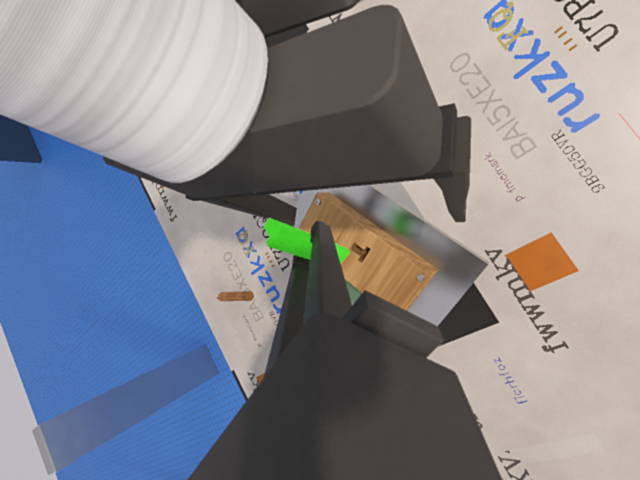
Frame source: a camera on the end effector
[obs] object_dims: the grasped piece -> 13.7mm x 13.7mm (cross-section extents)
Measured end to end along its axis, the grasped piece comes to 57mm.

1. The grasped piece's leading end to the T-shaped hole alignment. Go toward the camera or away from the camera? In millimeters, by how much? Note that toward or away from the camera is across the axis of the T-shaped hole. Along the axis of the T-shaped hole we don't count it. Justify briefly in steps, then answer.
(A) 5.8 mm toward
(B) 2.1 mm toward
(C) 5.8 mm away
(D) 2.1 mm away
Tip at [338, 253], T-shaped hole at [359, 250]
Gap along the axis ≈ 42.6 mm
Pushed straight in, it lands at [364, 244]
Its miss has a component of 6.9 px toward the camera
Scale that way ≈ 1.19 px/mm
Offset = 6.9 / 1.19 = 5.8 mm
Answer: C
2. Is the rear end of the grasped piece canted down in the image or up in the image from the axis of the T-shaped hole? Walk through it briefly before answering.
Tip at [338, 253]
50 mm back along its center line: [280, 233]
If it were straight, that would be at [295, 267]
The difference has a component of 38.3 px up in the image
At about 1.86 px/mm, that's 38.3 / 1.86 = 20.6 mm
Its rear end leans asin(20.6 / 50) = 24° that way, so its tip points down in the image
Answer: Up
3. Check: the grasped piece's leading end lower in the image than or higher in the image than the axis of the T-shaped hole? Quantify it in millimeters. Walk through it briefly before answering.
Tip at [338, 253], T-shaped hole at [359, 250]
Gap along the axis ≈ 42.6 mm
Pushed straight in, it lands at [364, 244]
Its miss has a component of 4.3 px up in the image
Scale that way ≈ 1.31 px/mm
Offset = 4.3 / 1.31 = 3.3 mm
Answer: Higher, 3.3 mm
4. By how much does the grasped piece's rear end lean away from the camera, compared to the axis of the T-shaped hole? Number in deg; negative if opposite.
6
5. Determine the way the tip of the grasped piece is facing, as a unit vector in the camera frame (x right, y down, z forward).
[0.67, 0.25, 0.70]
